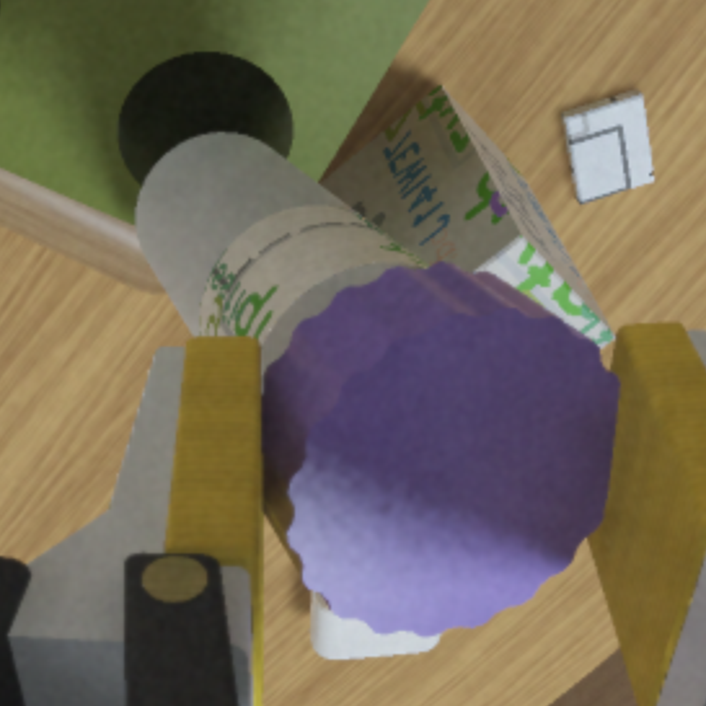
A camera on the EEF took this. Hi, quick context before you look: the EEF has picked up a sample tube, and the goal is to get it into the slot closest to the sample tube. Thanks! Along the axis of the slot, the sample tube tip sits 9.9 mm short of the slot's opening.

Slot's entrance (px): (205, 133)
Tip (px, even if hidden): (217, 213)
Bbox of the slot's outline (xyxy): [117, 51, 292, 209]
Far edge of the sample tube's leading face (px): (227, 283)
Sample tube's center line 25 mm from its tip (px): (259, 260)
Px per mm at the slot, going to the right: 5.9
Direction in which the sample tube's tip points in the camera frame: [-0.28, -0.15, 0.95]
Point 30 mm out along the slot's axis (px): (213, 223)
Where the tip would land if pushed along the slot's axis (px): (215, 184)
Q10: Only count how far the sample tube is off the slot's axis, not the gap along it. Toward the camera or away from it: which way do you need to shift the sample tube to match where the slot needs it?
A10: Toward
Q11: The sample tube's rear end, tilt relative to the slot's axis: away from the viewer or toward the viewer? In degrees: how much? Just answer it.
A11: 13° toward
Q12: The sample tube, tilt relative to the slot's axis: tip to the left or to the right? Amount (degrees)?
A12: 13° left
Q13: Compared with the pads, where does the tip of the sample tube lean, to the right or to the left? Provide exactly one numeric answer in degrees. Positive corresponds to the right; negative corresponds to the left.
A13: -17
